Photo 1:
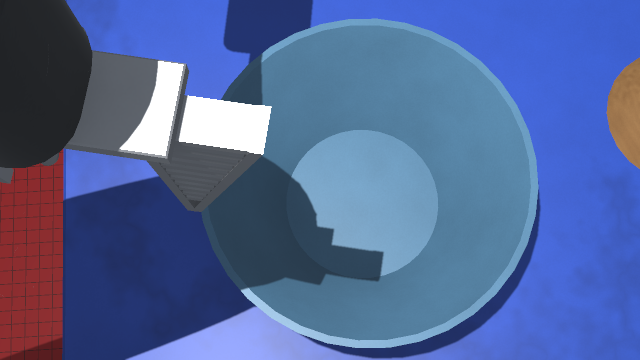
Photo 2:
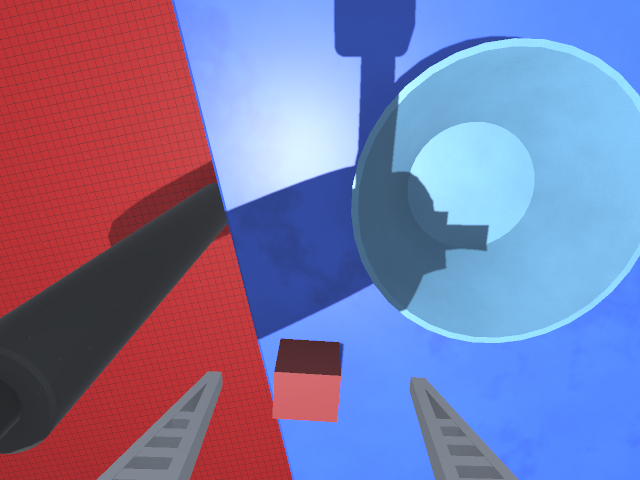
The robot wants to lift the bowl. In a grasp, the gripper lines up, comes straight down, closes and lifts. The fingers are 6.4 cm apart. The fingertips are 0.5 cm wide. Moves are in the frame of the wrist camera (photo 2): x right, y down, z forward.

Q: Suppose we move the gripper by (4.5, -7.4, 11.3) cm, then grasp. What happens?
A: It swings in the fingers, since they grip too far from its center of mass.

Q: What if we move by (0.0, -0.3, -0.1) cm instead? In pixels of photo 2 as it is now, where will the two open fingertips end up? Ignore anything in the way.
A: (221, 371) and (410, 376)

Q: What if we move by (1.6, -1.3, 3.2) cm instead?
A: (277, 322) and (433, 326)

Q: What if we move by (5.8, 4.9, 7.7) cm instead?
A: (369, 427) and (494, 431)

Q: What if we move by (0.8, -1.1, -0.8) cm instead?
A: (242, 350) and (439, 356)
